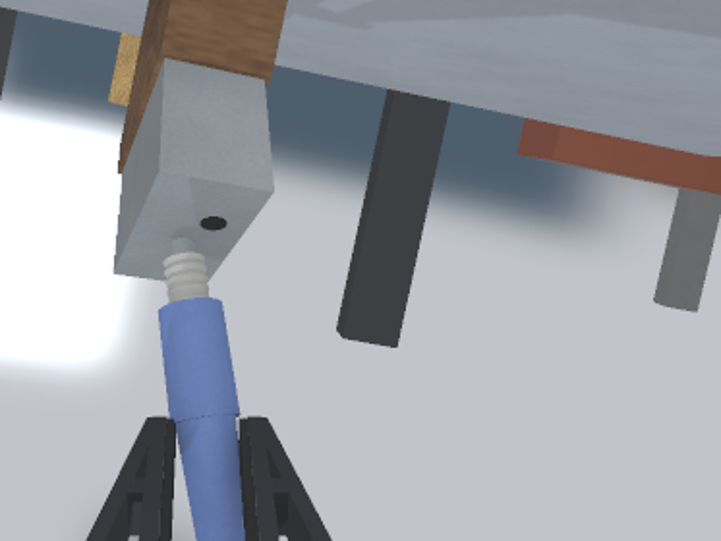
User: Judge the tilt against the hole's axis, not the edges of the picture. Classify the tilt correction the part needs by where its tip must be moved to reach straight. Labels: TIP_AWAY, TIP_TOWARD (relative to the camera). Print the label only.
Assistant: TIP_AWAY
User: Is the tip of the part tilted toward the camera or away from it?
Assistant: toward
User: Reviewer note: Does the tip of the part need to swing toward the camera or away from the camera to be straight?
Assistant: The tip needs to swing 7° away from the camera.
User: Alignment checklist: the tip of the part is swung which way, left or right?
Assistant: left
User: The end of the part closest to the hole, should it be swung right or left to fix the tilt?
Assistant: It should be swung right.
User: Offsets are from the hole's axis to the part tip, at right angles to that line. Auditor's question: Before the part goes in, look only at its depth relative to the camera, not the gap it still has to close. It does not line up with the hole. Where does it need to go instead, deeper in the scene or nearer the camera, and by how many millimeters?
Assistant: Nearer the camera, 5.5 mm
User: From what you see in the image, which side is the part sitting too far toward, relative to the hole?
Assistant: The left
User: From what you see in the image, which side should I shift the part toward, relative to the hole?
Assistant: The right
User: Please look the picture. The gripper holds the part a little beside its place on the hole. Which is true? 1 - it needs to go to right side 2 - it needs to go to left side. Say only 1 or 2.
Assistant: 1
